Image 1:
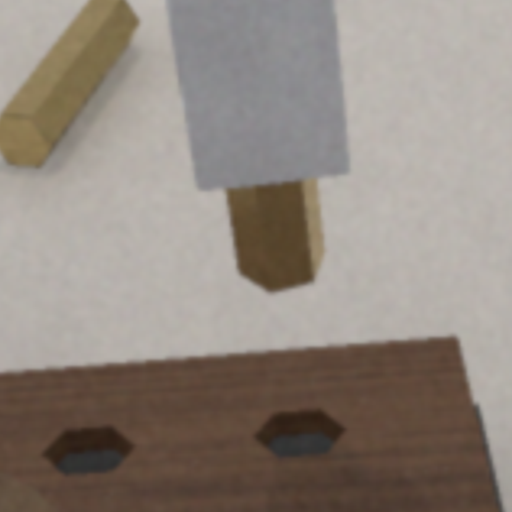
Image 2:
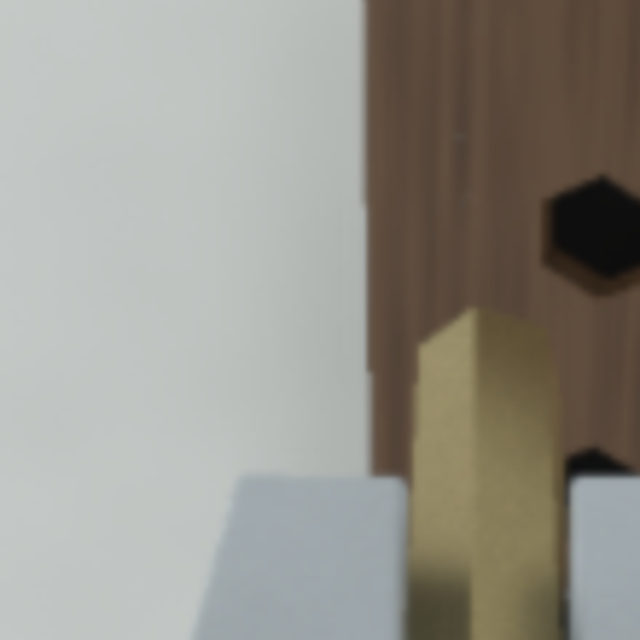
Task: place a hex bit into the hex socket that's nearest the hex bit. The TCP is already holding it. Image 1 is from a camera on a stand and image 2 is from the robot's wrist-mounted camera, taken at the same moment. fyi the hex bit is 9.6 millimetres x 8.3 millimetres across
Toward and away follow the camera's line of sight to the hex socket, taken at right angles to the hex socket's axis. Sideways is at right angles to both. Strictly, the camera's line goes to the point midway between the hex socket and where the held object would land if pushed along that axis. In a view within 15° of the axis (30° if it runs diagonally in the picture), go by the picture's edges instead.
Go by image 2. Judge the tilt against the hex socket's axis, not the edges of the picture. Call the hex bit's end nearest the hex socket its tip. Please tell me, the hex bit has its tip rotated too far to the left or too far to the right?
Too far to the left.

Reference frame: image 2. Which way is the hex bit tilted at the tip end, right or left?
Left

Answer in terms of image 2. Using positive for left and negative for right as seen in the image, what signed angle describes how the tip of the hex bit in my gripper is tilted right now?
14°

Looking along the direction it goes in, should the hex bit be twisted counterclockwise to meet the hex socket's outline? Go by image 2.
No.

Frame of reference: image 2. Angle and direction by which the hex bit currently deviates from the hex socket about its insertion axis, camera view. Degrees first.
11° counterclockwise

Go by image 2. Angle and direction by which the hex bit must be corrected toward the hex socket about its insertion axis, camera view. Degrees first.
11° clockwise

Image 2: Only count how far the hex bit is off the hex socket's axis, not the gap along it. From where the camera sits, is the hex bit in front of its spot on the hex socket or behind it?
behind

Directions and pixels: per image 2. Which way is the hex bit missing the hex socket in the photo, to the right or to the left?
It's missing it to the left.
